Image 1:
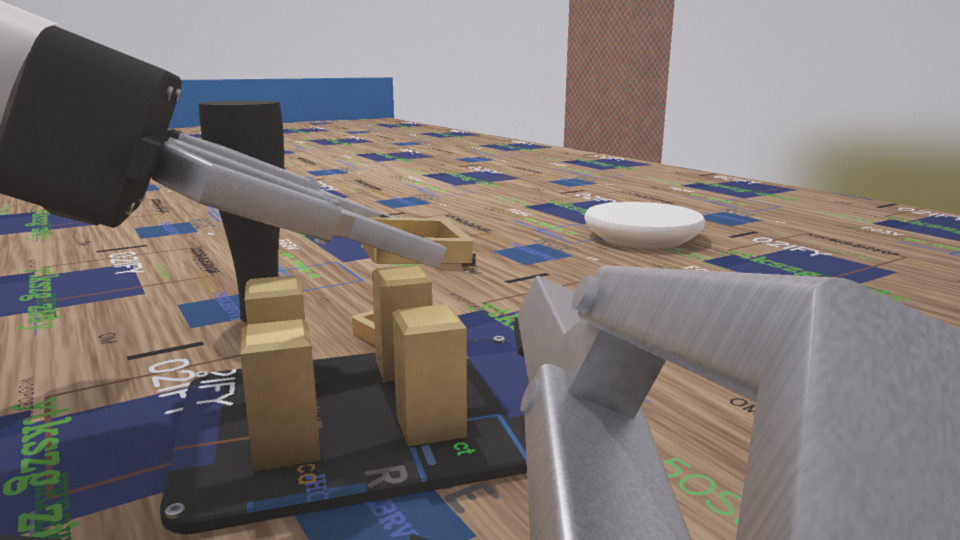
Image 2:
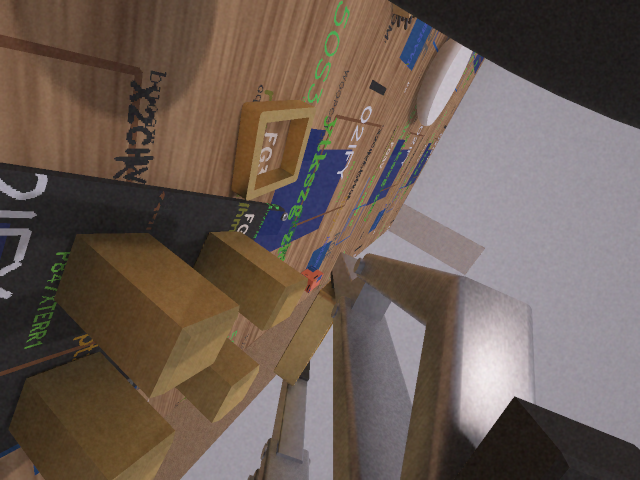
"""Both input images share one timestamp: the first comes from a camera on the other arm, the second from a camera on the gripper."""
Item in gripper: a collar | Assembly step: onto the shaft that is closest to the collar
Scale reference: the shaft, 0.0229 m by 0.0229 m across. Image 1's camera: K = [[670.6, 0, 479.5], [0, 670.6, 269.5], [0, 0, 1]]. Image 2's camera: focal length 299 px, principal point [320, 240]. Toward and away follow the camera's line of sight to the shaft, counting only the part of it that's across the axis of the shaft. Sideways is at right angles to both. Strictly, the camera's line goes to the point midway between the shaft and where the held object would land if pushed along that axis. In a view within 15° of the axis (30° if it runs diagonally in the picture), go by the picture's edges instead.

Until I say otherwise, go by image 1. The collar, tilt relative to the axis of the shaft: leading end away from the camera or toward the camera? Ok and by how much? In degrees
Toward, 1°
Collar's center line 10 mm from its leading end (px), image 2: [329, 327]
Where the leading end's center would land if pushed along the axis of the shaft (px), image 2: [295, 302]
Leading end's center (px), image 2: [311, 315]
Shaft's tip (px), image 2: [289, 305]
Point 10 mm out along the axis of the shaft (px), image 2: [307, 318]

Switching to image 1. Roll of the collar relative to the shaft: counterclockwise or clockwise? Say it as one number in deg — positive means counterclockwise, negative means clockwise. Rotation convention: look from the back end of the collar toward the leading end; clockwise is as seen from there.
2

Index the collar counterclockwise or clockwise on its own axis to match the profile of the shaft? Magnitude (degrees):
Clockwise, 2°
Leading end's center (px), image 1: [412, 250]
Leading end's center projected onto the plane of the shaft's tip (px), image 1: [413, 271]
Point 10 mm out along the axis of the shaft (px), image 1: [400, 250]

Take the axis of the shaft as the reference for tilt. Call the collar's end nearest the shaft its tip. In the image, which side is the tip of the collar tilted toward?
Left
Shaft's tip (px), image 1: [400, 272]

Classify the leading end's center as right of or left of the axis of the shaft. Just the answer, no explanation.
Right

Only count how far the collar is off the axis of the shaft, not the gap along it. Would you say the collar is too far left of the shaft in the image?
No
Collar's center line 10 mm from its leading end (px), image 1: [414, 228]

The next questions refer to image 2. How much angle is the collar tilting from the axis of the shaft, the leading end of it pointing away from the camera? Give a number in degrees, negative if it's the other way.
-5

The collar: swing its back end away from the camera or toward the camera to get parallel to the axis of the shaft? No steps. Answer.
Toward
